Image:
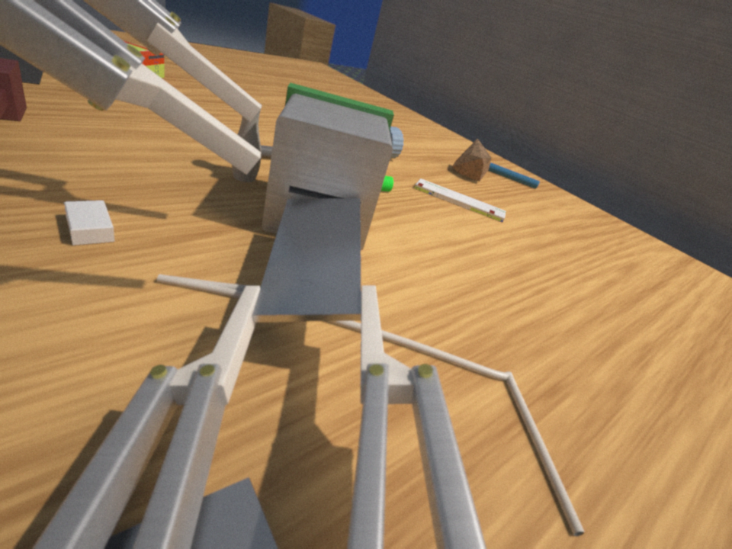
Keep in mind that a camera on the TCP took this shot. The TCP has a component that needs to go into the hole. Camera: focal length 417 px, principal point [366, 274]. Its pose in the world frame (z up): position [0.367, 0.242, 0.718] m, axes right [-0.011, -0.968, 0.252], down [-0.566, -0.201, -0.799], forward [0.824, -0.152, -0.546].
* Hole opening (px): [325, 197]
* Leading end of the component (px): [324, 201]
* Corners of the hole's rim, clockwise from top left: [289, 185], [361, 202], [359, 208], [288, 192]
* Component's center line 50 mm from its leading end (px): [317, 248]
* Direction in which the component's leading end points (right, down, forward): [-0.02, -0.59, 0.81]
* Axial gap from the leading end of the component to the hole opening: 2.2 mm
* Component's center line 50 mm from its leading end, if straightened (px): [316, 245]
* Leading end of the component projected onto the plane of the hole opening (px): [324, 200]

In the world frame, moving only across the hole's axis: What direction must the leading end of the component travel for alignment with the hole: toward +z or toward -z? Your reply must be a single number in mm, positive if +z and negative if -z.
1.8

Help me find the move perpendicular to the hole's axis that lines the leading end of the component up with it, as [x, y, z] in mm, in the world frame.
[0.0, 0.0, 1.8]

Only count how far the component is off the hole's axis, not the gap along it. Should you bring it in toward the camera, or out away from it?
In toward the camera

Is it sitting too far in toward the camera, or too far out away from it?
Too far out away from it

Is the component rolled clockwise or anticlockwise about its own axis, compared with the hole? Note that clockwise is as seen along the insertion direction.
Anticlockwise

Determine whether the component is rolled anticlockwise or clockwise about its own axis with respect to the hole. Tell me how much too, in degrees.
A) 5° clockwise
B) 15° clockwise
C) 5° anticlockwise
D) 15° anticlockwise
D

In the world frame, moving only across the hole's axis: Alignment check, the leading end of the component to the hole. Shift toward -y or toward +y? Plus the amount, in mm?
0.0 mm

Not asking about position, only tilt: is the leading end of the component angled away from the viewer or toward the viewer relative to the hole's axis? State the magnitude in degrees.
Toward, 2°

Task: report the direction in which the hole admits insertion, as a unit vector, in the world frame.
[1.00, 0.00, 0.00]
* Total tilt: 2°
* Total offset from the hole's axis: 1.8 mm
